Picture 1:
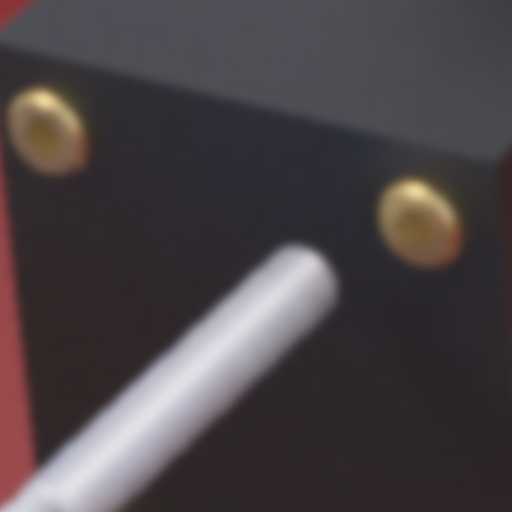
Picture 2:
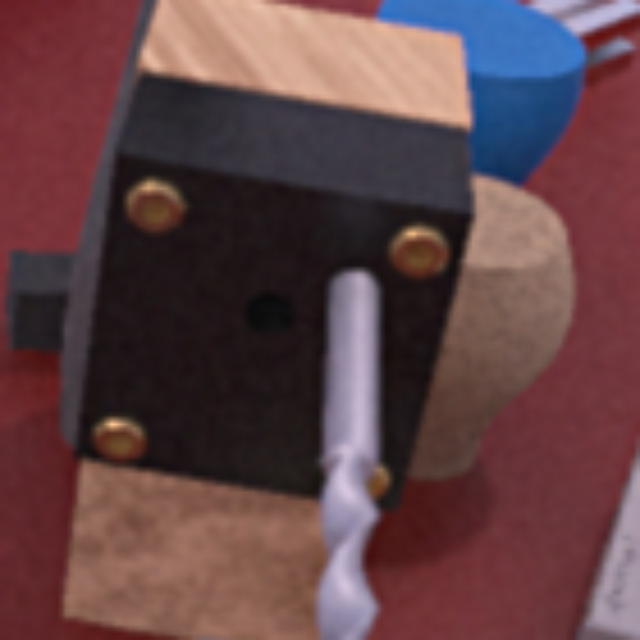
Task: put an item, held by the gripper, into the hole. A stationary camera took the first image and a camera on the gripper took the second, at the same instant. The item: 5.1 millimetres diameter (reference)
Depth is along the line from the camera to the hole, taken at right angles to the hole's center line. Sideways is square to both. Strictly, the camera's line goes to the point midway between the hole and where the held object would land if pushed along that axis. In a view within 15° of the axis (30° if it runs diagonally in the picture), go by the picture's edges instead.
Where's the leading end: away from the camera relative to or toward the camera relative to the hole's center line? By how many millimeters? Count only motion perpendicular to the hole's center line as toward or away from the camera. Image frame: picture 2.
toward, 7.9 mm
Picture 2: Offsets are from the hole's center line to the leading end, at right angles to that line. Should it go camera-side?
No.
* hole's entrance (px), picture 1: [256, 323]
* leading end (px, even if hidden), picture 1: [307, 278]
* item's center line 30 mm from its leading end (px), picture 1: [66, 503]
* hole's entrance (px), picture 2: [269, 313]
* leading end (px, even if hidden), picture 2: [354, 288]
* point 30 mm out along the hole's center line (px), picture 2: [252, 473]
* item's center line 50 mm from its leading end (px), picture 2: [347, 593]
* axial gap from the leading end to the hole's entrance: 5.5 mm
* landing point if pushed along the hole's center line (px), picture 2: [354, 263]
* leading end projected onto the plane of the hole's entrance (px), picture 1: [349, 238]
